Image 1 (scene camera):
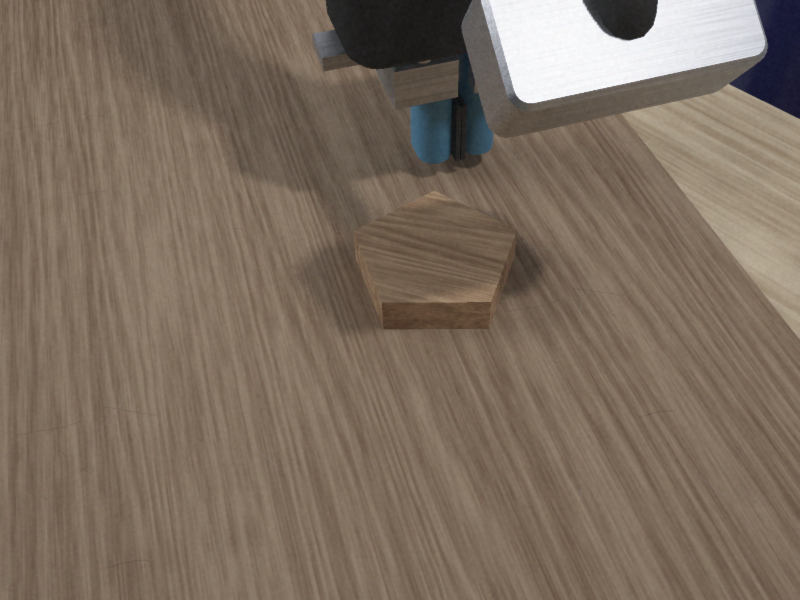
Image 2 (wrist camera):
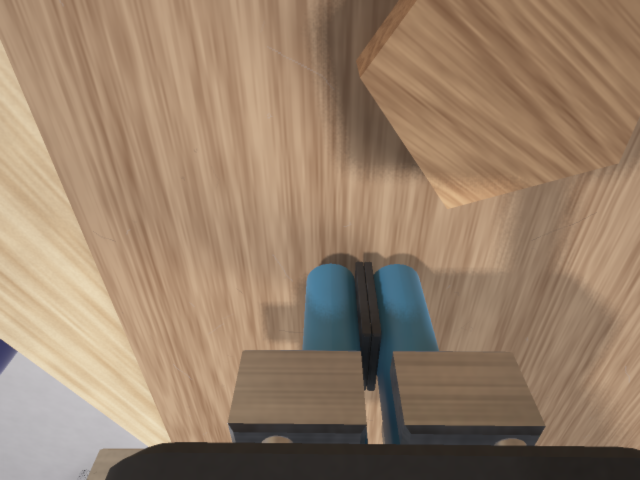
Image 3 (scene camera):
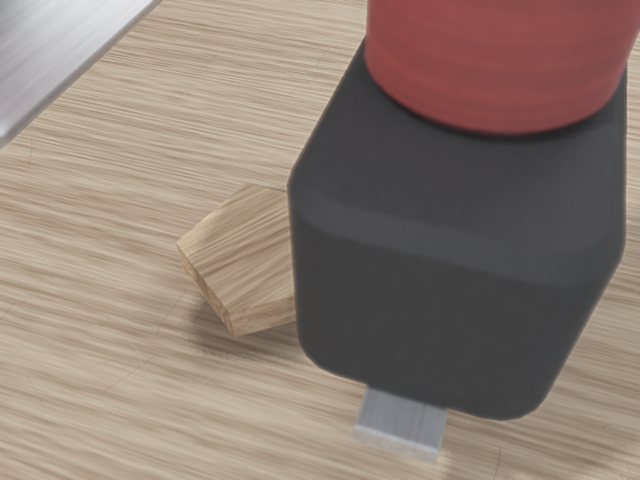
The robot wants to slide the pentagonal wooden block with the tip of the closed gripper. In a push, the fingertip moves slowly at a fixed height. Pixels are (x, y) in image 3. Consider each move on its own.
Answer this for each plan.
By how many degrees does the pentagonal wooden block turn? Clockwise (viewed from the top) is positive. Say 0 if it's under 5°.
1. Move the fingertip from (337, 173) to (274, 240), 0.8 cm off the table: 0
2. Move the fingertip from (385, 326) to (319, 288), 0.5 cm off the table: 0
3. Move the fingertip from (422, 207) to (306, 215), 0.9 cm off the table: -19
